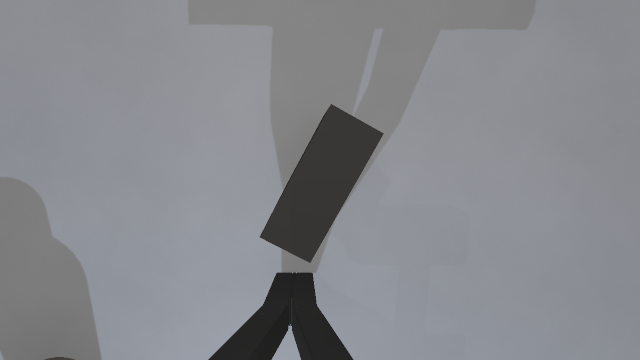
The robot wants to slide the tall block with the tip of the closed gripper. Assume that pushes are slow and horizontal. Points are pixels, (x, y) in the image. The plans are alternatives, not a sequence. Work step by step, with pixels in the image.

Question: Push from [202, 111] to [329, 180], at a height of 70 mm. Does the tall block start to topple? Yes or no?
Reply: Center of mass: [318, 165]
The push is 70 mm up, and the edge of the base is 7 mm past the center of mass.
Tipping takes table friction over about 0.1, and most tables have more.
Answer: Yes

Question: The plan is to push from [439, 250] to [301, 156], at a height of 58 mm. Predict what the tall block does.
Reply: Center of mass: [318, 165]
The push is 58 mm up, and the edge of the base is 8 mm past the center of mass.
Tipping takes table friction over about 0.1, and most tables have more.
Answer: It starts to tip over.
